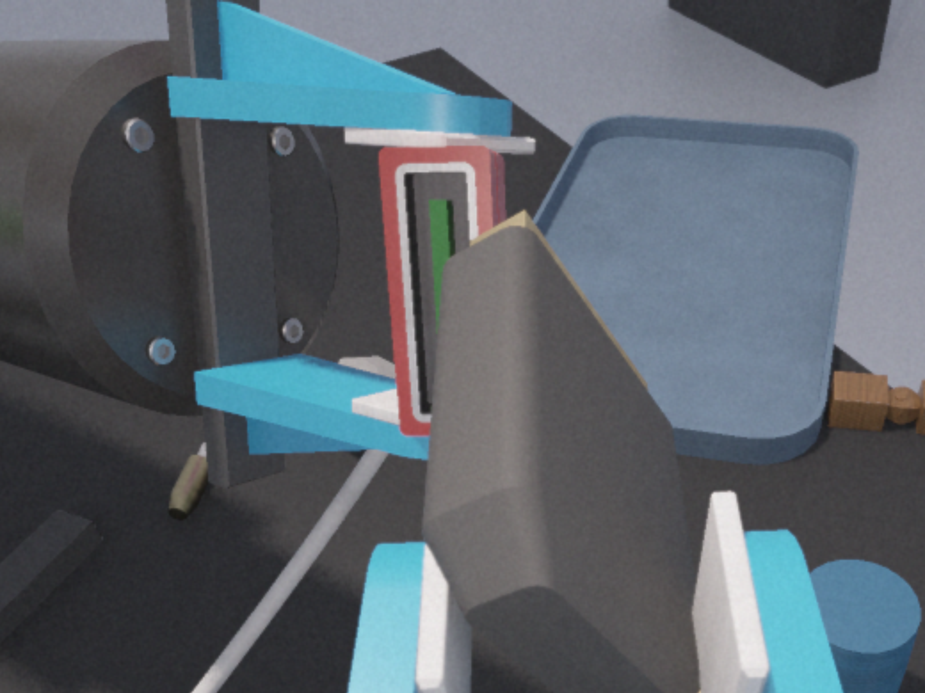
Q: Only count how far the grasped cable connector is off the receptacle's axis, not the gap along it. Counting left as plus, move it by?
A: 15.6 mm
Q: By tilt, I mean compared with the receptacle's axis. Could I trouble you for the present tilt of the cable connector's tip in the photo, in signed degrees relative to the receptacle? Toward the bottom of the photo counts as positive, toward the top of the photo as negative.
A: -32°
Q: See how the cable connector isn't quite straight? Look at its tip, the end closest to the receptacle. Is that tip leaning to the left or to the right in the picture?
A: Left
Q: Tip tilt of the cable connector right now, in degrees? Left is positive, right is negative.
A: +3°
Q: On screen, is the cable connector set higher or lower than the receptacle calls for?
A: lower
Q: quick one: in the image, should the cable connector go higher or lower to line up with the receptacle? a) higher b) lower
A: a
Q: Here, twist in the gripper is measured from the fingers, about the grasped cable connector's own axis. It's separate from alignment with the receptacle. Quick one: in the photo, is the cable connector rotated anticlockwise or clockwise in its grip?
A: It's rotated anticlockwise in its grip.
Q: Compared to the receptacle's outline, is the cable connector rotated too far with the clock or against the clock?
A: against
